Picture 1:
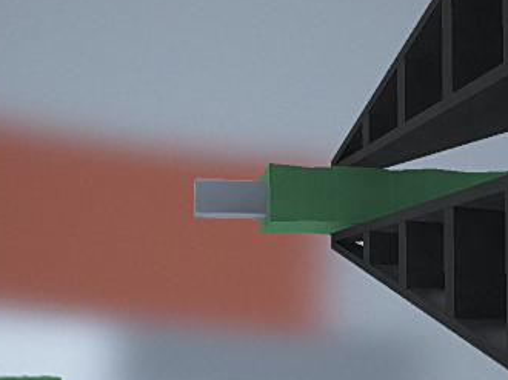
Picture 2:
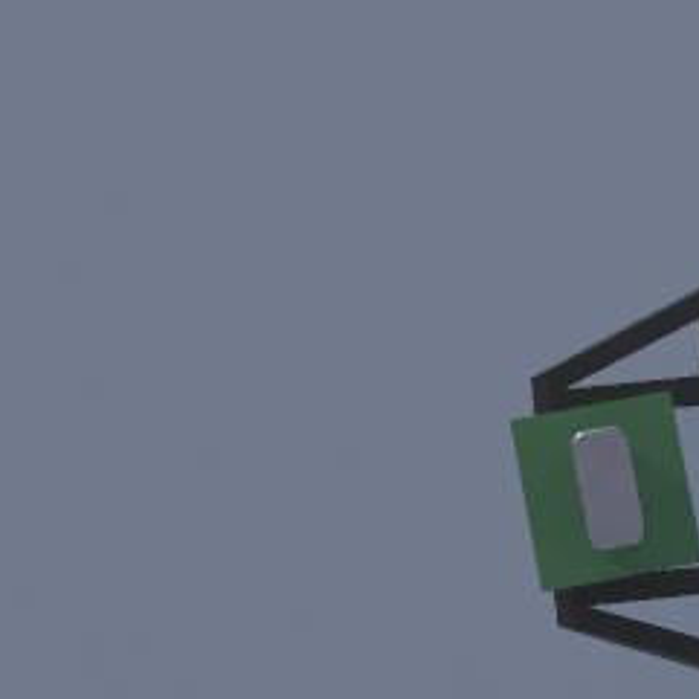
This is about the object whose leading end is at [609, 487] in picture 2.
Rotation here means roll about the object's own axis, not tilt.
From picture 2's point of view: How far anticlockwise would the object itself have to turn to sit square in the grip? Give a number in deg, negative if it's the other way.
-4.6
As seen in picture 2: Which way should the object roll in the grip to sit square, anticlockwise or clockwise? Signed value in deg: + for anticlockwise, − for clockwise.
-4.6
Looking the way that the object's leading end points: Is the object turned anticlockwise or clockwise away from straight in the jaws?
clockwise
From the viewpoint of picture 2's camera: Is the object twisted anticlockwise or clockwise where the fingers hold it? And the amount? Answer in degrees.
anticlockwise, 4.6°
